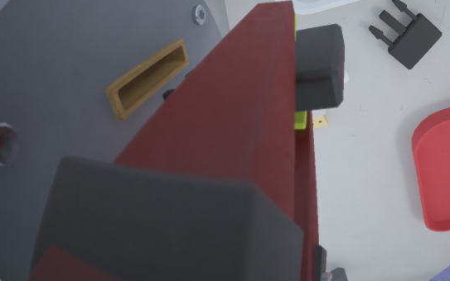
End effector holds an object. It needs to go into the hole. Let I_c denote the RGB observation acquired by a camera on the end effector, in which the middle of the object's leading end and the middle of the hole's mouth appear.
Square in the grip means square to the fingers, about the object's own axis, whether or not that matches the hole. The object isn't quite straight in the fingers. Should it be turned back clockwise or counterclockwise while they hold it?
It should be turned back counterclockwise, 28 degrees.
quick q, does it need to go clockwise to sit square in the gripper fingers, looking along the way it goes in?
no
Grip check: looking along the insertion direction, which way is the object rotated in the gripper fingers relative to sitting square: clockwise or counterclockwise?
Clockwise
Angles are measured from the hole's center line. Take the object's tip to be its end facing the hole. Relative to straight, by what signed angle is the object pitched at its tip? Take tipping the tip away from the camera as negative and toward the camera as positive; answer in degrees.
-3°
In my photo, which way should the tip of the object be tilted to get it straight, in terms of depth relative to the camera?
Toward the camera
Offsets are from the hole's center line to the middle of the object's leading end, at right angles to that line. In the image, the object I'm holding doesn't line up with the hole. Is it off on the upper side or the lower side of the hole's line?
lower
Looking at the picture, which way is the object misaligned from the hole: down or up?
Down
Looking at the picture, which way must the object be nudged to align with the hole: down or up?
Up
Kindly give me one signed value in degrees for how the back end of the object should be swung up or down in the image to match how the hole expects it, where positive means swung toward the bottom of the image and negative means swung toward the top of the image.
+6°
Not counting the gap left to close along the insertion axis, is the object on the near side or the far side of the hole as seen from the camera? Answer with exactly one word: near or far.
far
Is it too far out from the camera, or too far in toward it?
Too far out from the camera, 6 mm.
